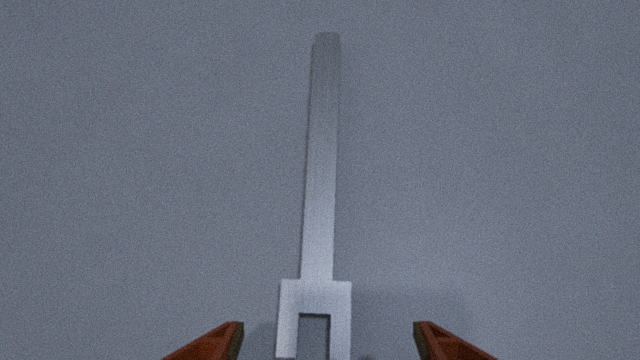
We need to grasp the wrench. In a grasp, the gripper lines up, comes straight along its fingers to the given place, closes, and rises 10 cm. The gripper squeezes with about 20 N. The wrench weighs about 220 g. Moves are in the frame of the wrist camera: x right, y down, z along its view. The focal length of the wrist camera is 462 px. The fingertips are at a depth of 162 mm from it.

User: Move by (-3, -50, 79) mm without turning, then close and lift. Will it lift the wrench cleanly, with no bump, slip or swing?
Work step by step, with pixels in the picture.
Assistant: Open fingertips: (263, 183) and (376, 183)
Their height above the table: 7 mm
Way in: clear.
The fingers overlap it by 4 mm from their tips.
Width at the pads: 14 mm
Once gripped, the pads press on it head-on.
Weight: about 220 g
Center of mass: (320, 190)
The pads can hold that.
Answer: Yes
